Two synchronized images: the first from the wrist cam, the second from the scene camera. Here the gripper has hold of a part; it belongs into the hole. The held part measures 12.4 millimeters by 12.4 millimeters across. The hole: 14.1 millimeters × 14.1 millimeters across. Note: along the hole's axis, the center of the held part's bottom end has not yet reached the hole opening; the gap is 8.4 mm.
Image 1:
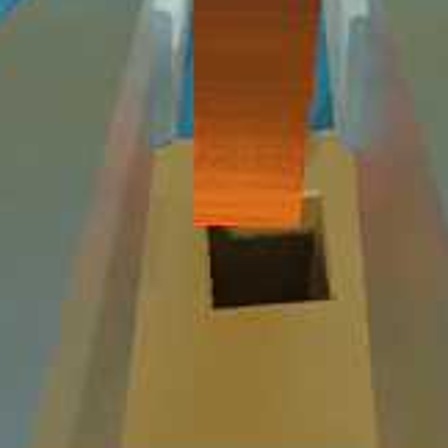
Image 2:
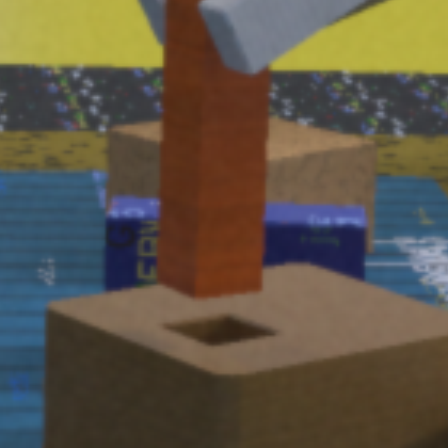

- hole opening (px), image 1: [267, 248]
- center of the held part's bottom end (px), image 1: [247, 180]
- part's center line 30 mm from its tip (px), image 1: [254, 26]
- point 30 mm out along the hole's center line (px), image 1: [277, 107]
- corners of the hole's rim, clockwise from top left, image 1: [205, 201], [318, 193], [331, 296], [213, 306]
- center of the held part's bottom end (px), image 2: [208, 287]
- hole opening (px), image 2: [221, 329]
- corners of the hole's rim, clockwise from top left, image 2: [160, 325], [229, 313], [281, 332], [212, 345]
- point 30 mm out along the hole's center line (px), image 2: [227, 153]
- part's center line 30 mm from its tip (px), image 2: [215, 107]
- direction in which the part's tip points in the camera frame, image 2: [-0.08, 0.97, 0.21]
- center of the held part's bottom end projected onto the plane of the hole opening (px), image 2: [207, 336]
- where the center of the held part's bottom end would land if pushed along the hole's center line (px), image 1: [245, 216]

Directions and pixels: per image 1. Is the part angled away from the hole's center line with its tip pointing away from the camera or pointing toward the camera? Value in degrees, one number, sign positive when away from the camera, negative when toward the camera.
0

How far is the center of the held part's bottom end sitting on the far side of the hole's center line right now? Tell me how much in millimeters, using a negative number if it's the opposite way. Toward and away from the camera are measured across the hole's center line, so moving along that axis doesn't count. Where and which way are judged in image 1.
4.2

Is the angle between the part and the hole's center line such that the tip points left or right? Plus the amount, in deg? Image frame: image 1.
0°

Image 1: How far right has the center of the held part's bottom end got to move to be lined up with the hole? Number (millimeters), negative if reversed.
2.9

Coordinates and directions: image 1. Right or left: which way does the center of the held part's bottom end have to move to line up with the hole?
right

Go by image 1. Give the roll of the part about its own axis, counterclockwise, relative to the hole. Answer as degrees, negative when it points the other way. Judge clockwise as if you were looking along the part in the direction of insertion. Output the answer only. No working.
-6

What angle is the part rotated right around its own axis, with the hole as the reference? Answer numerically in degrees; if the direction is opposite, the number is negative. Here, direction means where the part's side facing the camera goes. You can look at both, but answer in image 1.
-6

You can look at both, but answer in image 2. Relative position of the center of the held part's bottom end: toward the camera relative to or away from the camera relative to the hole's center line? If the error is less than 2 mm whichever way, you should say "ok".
toward

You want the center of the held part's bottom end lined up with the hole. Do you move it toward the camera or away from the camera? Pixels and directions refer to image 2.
away
